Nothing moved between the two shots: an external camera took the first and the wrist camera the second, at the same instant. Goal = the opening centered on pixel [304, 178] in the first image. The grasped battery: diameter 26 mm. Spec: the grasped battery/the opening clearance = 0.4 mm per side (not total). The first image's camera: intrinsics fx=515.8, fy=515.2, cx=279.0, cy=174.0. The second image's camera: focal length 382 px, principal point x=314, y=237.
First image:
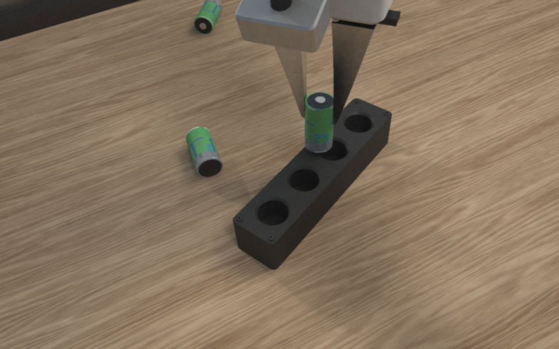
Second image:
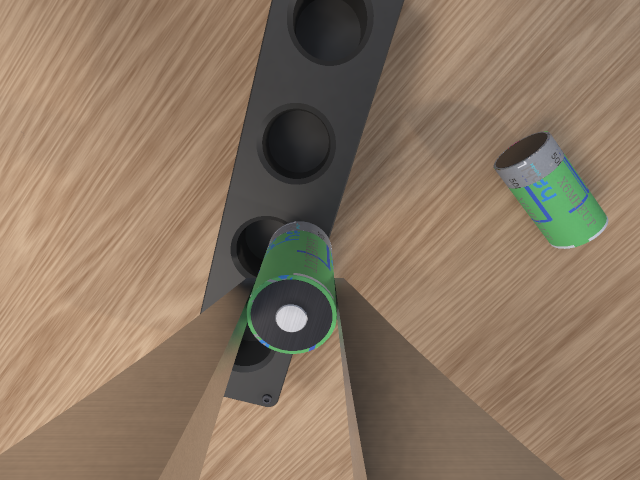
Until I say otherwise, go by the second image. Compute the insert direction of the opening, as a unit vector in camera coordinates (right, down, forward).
[0.00, -0.28, 0.96]

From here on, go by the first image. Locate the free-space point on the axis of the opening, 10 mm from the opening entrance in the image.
x=304, y=170

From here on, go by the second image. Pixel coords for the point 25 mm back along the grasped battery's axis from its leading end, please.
x=296, y=278

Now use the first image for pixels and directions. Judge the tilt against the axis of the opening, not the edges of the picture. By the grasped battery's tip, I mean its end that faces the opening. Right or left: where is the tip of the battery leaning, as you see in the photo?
left

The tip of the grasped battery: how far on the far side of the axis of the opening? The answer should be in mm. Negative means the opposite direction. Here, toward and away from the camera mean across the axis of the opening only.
40.2

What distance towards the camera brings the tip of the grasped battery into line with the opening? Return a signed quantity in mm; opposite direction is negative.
40.2

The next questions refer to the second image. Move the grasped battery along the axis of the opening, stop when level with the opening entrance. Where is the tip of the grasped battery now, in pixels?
x=300, y=248

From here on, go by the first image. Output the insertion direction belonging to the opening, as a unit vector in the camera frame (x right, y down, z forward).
[0.05, 0.67, 0.74]

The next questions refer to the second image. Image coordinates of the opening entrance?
x=296, y=144

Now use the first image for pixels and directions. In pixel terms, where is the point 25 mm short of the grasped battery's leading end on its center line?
x=319, y=123

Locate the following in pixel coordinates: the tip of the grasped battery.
x=318, y=143

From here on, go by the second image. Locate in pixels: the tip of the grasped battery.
x=300, y=251

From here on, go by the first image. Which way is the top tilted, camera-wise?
Away from the camera.

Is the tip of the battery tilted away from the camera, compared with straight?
No

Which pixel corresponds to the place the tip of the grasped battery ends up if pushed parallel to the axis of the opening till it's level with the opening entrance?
x=318, y=146

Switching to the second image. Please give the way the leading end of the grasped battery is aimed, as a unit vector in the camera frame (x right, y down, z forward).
[0.01, -0.34, 0.94]

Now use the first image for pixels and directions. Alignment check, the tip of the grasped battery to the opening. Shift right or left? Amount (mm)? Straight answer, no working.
12.8 mm left

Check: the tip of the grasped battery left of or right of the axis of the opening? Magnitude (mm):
12.8 mm right

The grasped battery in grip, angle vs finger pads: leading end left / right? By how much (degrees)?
1° left

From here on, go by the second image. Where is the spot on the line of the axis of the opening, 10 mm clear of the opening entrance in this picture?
x=294, y=146
